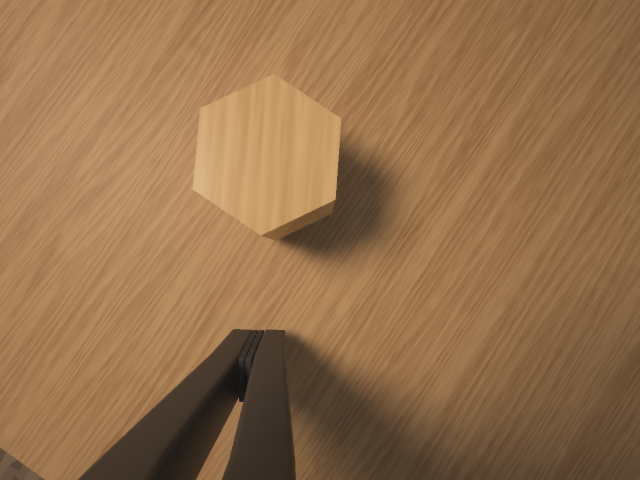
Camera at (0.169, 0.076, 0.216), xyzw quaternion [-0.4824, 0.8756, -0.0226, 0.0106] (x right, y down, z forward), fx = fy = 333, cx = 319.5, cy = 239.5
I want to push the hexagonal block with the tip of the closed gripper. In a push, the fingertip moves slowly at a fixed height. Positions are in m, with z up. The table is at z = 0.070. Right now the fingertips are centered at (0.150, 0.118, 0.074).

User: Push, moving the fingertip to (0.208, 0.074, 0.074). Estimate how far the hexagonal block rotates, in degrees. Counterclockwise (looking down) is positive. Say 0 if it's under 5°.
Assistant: 0

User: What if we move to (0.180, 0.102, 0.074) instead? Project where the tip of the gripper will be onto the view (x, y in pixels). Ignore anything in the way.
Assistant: (254, 266)

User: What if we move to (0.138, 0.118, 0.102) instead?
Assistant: (263, 401)
